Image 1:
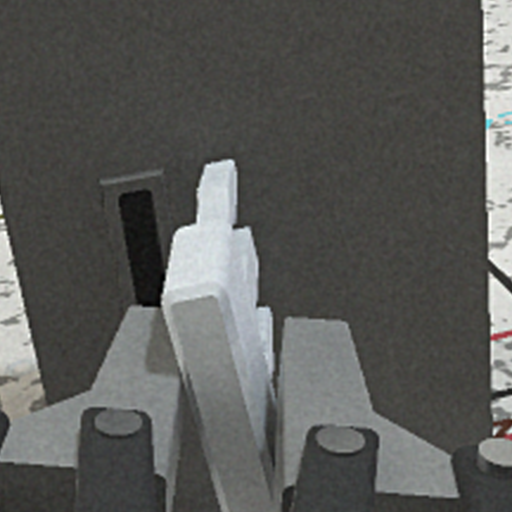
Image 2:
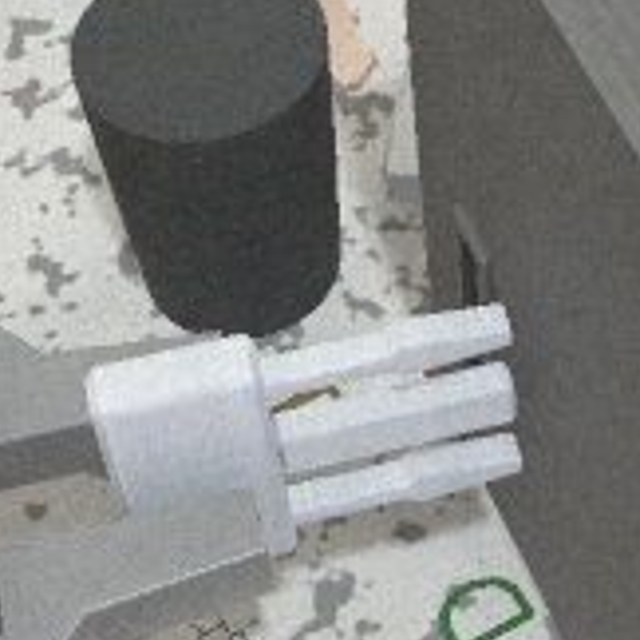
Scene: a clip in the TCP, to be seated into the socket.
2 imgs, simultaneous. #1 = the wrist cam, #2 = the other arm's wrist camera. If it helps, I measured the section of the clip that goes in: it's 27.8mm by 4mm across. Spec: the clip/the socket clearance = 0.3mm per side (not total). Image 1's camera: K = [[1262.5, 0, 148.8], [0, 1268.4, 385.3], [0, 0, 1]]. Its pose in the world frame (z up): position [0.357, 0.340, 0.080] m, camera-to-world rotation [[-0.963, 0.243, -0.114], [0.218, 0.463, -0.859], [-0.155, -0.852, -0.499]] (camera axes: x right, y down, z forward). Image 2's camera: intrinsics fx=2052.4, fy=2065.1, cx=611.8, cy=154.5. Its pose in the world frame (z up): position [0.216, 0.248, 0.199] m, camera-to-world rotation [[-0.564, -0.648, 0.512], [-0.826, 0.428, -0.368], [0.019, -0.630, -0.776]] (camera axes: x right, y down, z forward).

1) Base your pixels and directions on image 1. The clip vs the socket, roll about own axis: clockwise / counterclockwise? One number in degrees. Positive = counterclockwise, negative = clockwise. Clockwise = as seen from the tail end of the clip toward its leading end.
+6.1
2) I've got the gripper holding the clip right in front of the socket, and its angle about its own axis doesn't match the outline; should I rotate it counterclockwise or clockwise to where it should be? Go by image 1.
Rotate it 6.1° clockwise.
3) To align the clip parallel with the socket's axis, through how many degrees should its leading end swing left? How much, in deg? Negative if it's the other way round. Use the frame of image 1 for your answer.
+9.9
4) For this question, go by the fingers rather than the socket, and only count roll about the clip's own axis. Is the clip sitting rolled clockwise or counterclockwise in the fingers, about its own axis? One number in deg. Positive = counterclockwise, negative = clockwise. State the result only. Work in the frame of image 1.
+16.8
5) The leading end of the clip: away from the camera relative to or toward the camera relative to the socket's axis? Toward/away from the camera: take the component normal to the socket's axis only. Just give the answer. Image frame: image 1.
Toward
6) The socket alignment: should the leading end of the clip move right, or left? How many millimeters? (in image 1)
Left, 13.3 mm
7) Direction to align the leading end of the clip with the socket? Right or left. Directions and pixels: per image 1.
Left
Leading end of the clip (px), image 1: x=239, y=246
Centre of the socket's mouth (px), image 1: x=150, y=286
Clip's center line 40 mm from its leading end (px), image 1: x=227, y=403
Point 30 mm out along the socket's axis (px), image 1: x=169, y=395
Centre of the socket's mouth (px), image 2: x=471, y=319
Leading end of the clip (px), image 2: x=512, y=390
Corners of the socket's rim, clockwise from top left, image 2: x=458, y=229, x=475, y=260, x=483, y=402, x=467, y=372
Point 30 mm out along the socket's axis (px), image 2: x=221, y=415
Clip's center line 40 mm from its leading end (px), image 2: x=145, y=476
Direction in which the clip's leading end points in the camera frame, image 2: [0.96, -0.21, 0.18]
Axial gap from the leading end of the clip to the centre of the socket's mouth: 0.6 mm
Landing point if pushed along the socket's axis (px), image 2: x=517, y=387
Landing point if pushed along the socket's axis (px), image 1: x=239, y=244
